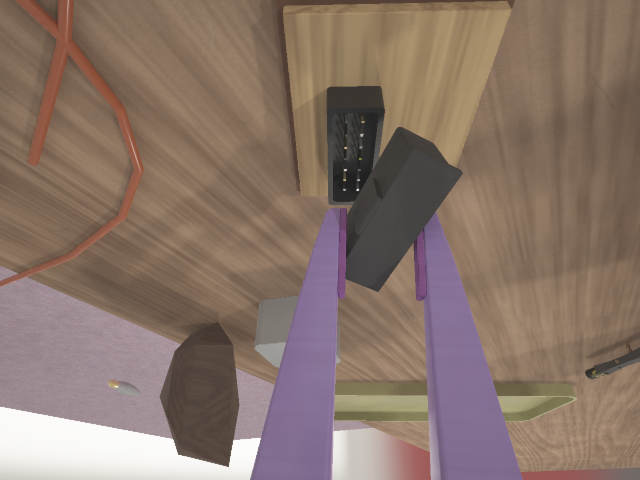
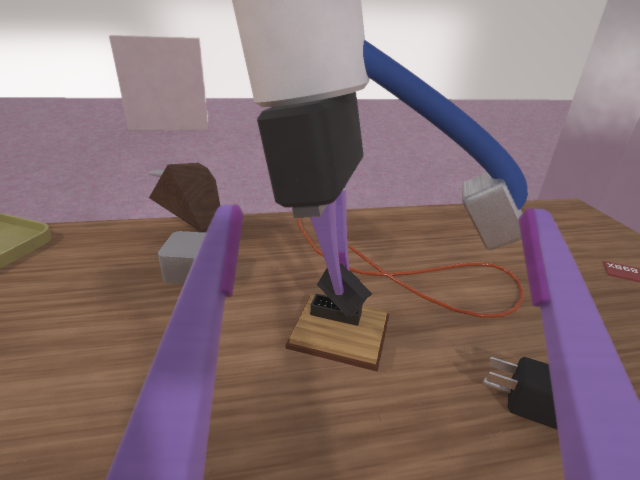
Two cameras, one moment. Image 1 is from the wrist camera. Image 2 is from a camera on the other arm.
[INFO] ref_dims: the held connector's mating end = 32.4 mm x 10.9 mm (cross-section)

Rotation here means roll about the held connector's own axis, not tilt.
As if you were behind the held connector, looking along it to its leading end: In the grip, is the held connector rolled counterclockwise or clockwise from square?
Clockwise

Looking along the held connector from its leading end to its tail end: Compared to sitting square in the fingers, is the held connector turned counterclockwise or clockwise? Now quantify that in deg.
Counterclockwise, 27 deg
